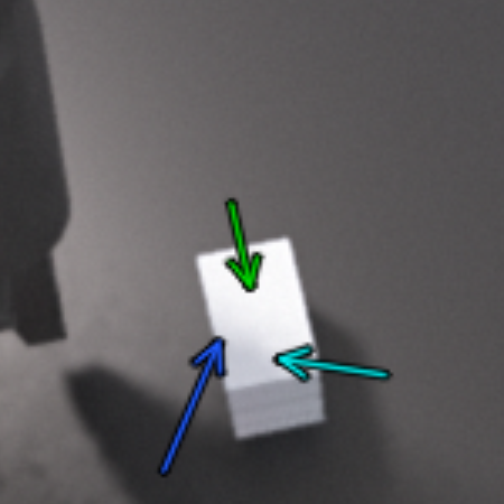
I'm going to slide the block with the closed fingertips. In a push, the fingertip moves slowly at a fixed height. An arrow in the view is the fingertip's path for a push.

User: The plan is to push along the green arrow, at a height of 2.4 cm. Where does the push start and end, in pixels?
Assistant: From (231, 202) to (250, 285)

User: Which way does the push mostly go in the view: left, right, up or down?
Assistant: down

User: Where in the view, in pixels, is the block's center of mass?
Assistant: (261, 339)

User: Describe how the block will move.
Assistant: It slides along with almost no turn.
